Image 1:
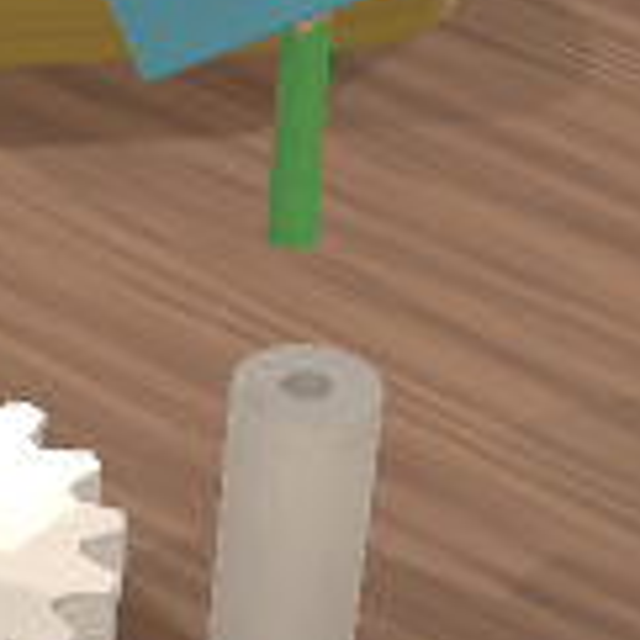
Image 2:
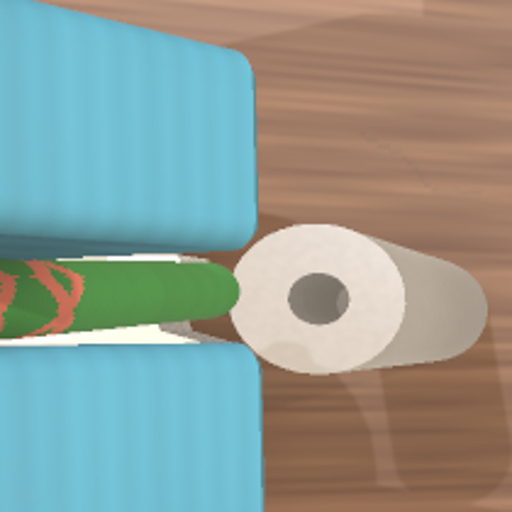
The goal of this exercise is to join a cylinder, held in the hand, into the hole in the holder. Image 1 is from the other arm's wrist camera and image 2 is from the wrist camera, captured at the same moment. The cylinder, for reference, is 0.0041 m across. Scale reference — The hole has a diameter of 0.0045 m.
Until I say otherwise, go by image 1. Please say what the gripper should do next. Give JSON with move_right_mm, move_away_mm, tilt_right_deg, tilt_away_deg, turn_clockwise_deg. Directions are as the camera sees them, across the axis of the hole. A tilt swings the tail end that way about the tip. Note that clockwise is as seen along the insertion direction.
{"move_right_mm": 2.6, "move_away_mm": -2.0, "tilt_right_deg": 2, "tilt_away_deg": 3, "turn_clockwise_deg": 0}
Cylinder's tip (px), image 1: (291, 236)
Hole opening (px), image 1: (307, 385)
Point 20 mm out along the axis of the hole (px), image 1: (329, 183)
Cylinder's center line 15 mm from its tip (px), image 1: (301, 83)
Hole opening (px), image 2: (319, 298)
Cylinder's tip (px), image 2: (205, 290)
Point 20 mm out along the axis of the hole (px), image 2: (223, 289)
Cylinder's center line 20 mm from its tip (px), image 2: (49, 297)
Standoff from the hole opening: 13.4 mm
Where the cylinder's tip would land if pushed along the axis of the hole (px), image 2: (273, 296)
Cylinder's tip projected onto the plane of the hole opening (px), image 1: (278, 370)
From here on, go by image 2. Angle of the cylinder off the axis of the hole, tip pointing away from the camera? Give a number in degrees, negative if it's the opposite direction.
0.5
